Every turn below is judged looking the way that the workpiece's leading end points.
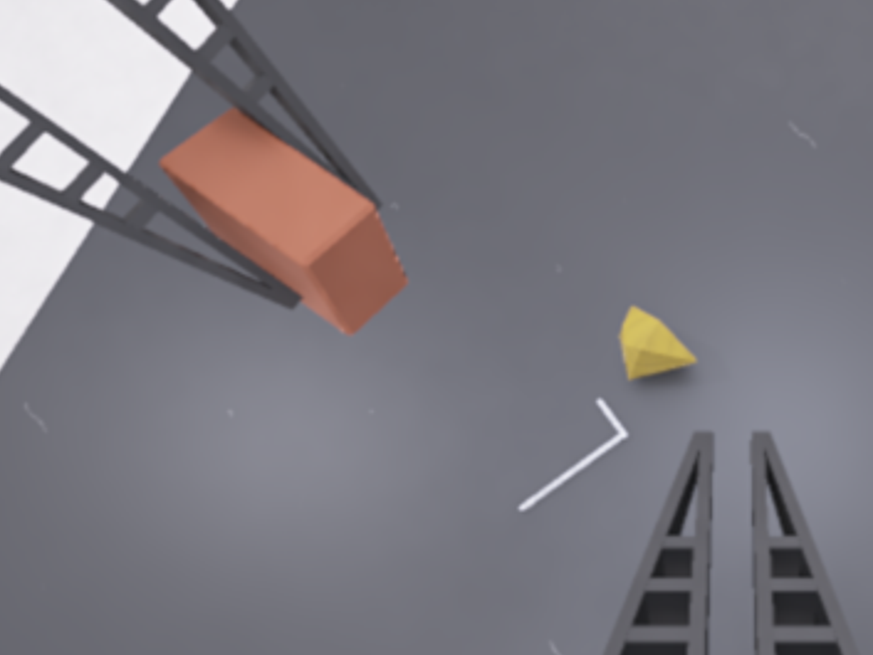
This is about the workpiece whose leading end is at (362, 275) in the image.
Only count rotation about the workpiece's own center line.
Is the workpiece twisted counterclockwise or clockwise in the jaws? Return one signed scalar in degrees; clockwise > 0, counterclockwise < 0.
-13
